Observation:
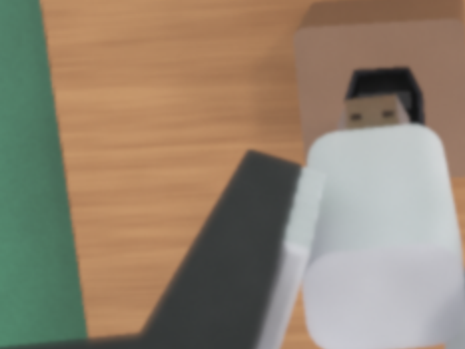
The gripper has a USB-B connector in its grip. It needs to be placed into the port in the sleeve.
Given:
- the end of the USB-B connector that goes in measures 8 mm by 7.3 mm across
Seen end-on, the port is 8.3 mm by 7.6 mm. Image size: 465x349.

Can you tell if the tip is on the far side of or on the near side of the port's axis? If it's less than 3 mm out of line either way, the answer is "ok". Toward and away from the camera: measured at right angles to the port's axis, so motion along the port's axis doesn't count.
ok
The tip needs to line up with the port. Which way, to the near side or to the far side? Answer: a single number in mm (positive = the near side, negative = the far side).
-0.5
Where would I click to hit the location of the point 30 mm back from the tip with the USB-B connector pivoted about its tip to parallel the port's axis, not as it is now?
(351, 231)
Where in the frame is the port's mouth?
(384, 103)
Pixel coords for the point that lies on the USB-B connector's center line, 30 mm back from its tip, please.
(382, 254)
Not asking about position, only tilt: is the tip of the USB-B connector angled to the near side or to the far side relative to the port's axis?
near side
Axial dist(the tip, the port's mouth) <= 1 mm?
no
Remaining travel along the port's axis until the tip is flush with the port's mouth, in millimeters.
11.0 mm
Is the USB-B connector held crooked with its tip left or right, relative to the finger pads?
left
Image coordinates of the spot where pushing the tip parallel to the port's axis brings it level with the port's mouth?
(380, 98)
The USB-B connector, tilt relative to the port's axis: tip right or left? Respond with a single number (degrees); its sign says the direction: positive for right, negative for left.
-6
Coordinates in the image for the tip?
(374, 126)
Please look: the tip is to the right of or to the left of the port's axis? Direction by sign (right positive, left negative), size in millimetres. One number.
-0.6
